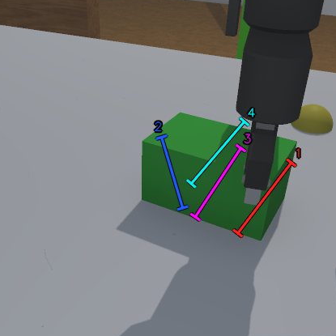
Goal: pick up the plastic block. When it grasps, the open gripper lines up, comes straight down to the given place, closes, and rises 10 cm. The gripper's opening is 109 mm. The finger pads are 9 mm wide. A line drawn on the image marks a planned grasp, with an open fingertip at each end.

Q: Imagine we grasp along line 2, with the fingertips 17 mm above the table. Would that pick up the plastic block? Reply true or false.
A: false
